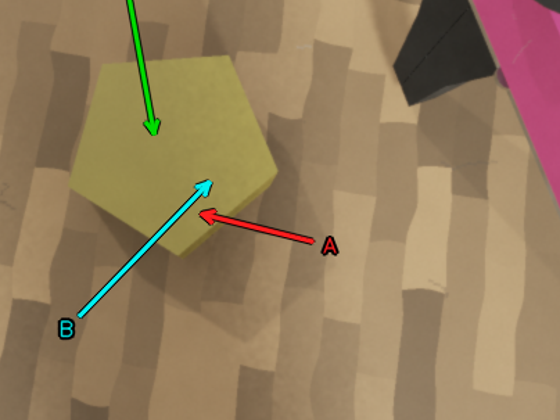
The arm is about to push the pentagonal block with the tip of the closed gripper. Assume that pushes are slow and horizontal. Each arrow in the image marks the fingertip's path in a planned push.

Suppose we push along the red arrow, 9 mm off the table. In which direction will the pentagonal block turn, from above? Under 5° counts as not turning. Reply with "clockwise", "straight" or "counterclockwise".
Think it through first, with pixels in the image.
The push goes from [312, 241] to [202, 214].
In the image, it goes mostly left.
The center of mass is at [174, 155].
The push's line passes below the center of mass.
Pushing left, below the center of mass, turns it clockwise.
Answer: clockwise
